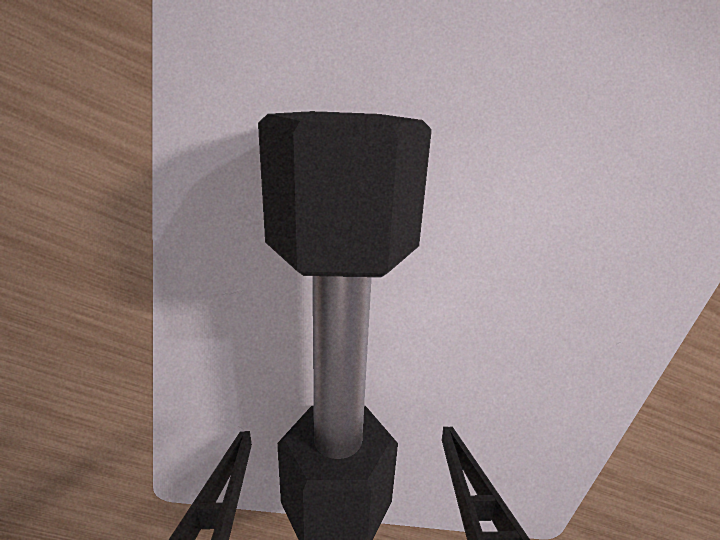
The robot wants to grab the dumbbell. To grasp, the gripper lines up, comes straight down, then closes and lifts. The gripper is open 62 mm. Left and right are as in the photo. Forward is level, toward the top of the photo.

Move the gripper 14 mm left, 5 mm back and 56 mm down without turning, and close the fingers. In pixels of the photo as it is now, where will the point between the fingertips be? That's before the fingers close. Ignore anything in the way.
(314, 347)

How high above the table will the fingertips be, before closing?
21 mm

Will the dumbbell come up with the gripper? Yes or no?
Yes

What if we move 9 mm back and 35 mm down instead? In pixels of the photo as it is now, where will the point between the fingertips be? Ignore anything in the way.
(347, 385)

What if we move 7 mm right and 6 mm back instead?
(367, 448)
